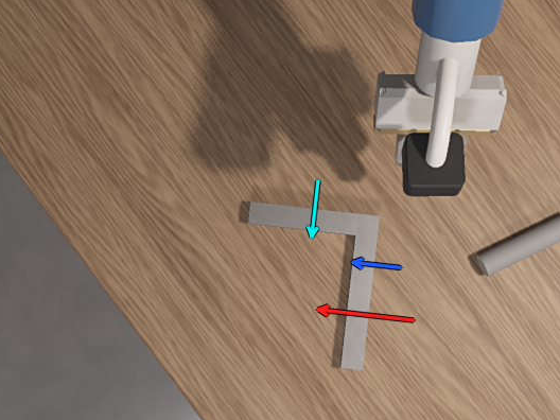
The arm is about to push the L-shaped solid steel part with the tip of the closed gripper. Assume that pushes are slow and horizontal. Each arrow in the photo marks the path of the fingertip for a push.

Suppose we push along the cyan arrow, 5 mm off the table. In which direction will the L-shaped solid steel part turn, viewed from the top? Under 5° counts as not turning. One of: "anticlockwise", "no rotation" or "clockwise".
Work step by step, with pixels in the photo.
The push goes from (318, 181) to (311, 236).
In the photo, it goes mostly down.
The center of mass is at (336, 261).
The push's line passes left of the center of mass.
Pushing down, left of the center of mass, turns it counterclockwise.
Answer: anticlockwise
